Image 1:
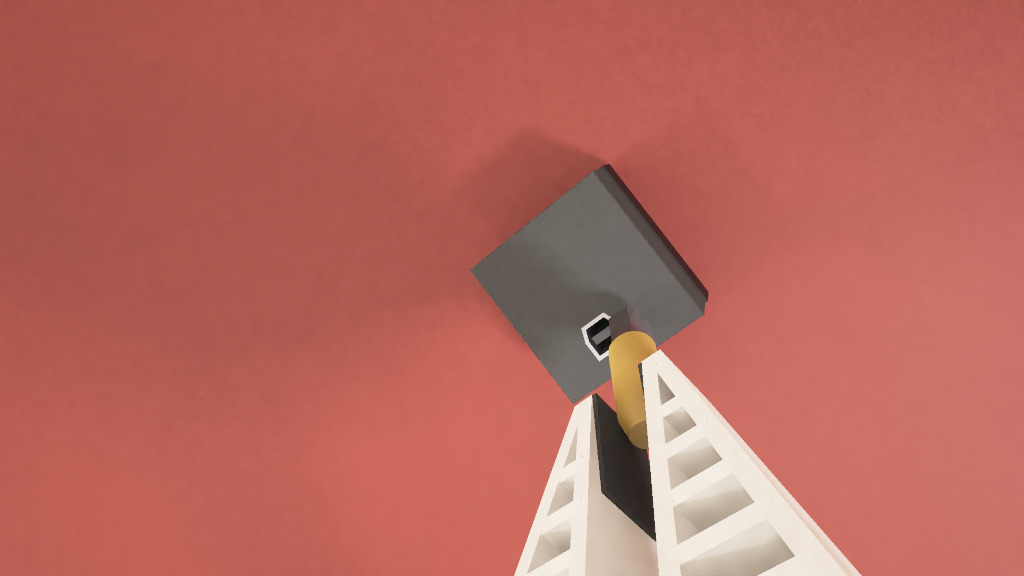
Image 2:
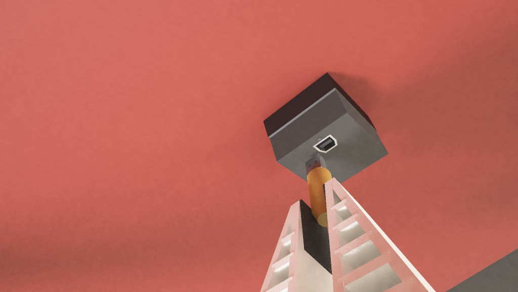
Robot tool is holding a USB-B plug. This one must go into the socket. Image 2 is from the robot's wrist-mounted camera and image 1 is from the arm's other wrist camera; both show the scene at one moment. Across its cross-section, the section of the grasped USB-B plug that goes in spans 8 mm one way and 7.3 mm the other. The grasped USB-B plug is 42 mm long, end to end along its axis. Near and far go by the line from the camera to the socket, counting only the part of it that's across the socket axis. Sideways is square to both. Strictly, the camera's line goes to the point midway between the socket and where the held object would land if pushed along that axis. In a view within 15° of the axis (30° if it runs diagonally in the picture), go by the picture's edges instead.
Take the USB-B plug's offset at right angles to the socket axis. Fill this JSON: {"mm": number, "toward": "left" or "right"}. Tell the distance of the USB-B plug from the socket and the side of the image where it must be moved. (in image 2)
{"mm": 7.7, "toward": "right"}

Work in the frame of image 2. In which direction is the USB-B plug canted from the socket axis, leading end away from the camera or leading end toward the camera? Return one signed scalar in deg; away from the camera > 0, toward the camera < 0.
21

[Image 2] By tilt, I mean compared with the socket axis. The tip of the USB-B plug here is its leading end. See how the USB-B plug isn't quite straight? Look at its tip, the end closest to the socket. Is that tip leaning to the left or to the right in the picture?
Right

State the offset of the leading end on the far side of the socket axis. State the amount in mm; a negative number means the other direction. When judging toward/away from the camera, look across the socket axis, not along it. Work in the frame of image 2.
2.7
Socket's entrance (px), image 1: x=603, y=335
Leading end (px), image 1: x=626, y=321
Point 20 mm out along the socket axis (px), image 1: x=591, y=356
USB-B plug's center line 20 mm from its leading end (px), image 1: x=635, y=369
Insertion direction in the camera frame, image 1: [0.25, -0.19, 0.95]
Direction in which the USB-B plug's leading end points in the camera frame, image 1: [0.03, -0.49, 0.87]
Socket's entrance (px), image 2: x=326, y=144
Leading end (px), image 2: x=316, y=162
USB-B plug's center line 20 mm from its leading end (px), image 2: x=320, y=186
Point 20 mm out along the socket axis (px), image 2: x=340, y=176
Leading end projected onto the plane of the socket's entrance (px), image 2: x=313, y=154
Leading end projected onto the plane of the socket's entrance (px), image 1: x=629, y=316

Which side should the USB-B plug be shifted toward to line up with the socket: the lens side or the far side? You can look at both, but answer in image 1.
the far side
